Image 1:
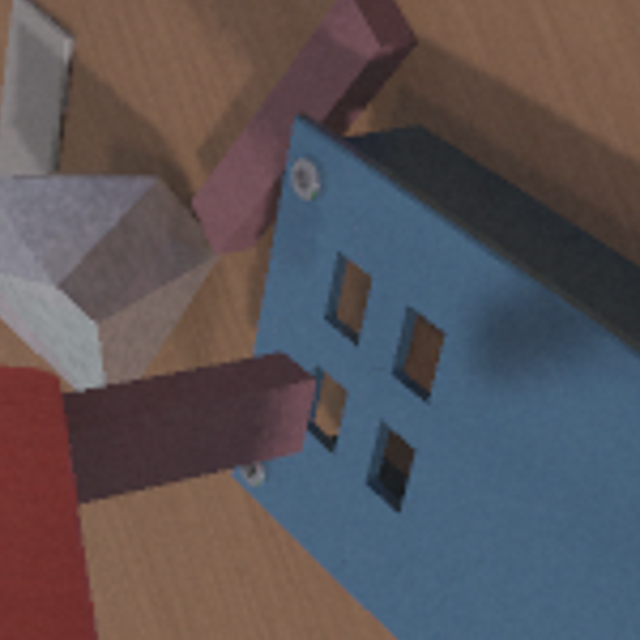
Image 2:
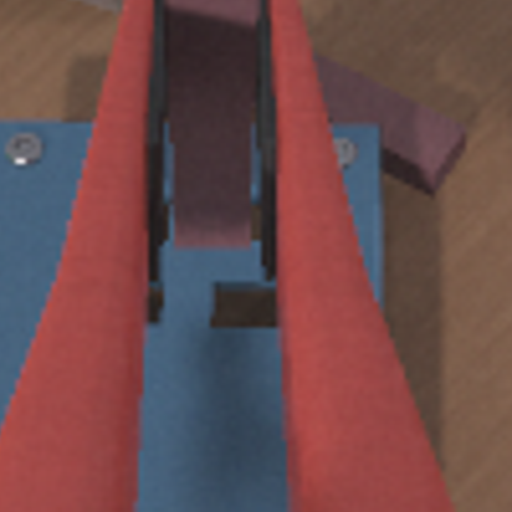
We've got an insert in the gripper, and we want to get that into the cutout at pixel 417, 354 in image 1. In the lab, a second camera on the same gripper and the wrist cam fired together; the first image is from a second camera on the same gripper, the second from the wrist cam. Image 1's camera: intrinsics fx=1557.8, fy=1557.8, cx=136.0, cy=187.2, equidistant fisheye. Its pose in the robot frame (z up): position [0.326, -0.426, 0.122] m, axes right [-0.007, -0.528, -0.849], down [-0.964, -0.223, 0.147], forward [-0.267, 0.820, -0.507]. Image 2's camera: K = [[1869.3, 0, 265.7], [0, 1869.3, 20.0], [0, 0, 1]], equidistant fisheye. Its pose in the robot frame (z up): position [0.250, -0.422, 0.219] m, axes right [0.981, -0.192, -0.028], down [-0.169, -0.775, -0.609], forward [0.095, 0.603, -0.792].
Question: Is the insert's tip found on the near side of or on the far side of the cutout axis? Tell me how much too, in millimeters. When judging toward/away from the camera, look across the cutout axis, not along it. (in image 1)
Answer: 5 mm to the far side
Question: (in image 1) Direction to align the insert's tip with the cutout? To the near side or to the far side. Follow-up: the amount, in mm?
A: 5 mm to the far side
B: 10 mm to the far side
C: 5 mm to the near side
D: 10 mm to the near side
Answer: C
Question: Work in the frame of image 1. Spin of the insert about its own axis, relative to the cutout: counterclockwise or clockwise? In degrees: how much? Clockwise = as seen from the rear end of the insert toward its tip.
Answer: 3.0° counterclockwise
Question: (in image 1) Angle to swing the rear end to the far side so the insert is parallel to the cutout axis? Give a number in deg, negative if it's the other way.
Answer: 1.6
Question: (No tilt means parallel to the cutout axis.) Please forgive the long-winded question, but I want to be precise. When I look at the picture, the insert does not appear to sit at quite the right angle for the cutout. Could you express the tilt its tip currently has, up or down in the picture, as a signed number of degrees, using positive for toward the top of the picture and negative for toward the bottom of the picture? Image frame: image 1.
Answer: -2.5°
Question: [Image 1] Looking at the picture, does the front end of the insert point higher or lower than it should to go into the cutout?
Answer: lower
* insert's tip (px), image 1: [291, 401]
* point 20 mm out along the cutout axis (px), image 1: [270, 395]
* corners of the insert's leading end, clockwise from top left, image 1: [282, 351], [317, 378], [301, 452], [268, 423]
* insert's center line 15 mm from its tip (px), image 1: [173, 427]
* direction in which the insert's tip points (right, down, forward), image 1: [0.85, -0.10, 0.52]
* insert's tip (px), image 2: [211, 226]
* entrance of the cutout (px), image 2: [248, 305]
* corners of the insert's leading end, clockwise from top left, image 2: [174, 204], [249, 204], [250, 248], [173, 248]
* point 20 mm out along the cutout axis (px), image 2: [242, 221]
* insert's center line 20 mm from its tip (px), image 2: [211, 130]
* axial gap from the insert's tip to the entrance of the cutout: 14 mm
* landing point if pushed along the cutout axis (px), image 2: [218, 286]
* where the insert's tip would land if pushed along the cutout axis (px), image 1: [395, 372]
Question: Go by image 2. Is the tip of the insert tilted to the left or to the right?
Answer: The tip is tilted to the left.
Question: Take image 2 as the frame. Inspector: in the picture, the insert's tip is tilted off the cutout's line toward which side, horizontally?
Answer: Left
